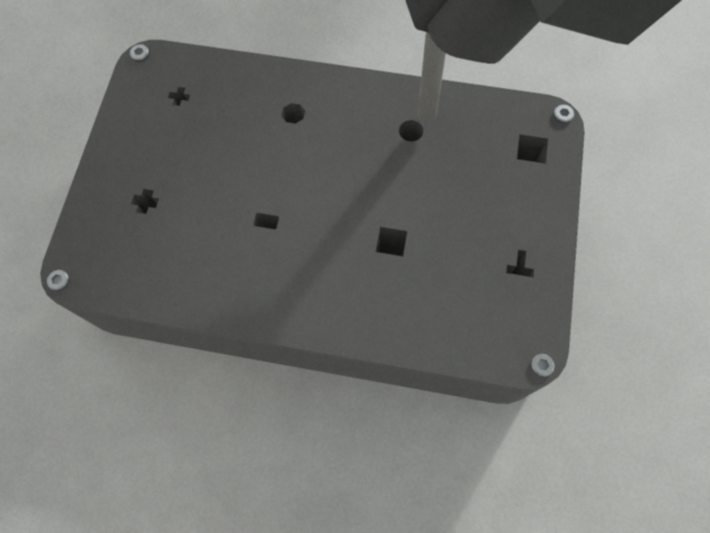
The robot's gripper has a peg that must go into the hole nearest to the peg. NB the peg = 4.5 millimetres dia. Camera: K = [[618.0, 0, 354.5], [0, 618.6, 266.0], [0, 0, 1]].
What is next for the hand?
Shift the peg 3 mm left and 2 mm to the near side. Then guide it straight in.
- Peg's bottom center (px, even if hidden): [426, 115]
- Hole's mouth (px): [411, 130]
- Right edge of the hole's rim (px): [423, 132]
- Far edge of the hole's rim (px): [412, 120]
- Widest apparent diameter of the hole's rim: 25 px
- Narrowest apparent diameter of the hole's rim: 22 px
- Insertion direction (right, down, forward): [0.02, 0.33, 0.94]
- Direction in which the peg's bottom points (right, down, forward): [0.04, 0.34, 0.94]
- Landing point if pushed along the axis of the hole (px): [425, 124]
